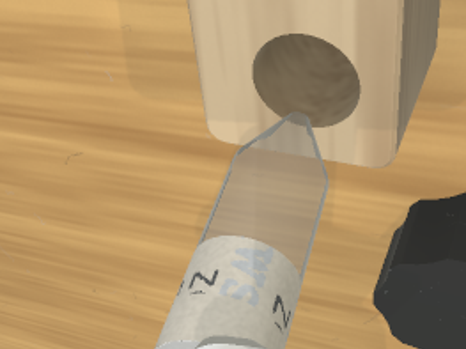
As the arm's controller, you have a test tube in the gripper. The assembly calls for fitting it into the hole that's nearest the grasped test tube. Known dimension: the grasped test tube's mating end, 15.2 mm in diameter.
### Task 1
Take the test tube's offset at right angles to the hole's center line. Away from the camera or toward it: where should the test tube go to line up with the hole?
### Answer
Toward it
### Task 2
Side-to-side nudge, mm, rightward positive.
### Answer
-2 mm
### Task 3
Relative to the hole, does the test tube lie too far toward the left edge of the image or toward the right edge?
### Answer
It lies too far toward the right edge.
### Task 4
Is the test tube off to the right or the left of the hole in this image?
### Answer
The right
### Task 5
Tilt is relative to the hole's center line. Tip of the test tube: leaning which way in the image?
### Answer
Left
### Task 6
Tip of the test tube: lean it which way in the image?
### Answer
Right
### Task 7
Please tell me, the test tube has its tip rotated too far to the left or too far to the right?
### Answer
Too far to the left.
